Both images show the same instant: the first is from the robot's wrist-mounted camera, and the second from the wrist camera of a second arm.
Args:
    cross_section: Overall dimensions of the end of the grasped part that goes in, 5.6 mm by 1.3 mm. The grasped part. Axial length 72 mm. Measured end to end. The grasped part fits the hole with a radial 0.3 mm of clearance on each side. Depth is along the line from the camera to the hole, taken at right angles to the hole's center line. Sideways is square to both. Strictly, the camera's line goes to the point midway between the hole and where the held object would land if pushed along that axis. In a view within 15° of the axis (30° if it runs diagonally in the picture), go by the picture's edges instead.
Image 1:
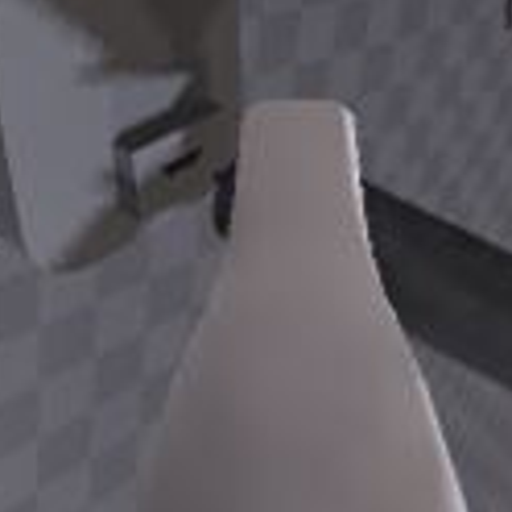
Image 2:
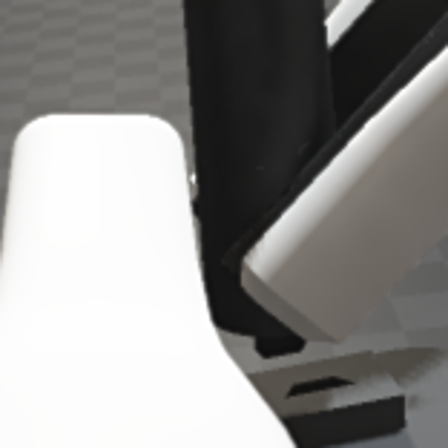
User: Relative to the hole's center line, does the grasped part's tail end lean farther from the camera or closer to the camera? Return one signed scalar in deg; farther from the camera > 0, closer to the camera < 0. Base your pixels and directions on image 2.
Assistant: 0
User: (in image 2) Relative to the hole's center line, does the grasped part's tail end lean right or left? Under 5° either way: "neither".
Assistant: neither
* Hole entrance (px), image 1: (183, 163)
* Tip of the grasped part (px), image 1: (222, 172)
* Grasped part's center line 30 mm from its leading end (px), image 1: (426, 277)
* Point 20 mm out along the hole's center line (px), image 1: (307, 228)
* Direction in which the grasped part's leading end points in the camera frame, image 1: [-0.75, -0.33, 0.57]
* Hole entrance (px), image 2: (317, 385)
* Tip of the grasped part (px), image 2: (281, 353)
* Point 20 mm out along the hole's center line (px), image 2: (304, 203)
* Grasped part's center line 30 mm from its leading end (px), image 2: (258, 67)
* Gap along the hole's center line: 3.6 mm
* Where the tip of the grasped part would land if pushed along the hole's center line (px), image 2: (283, 384)
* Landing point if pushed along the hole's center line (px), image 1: (202, 162)
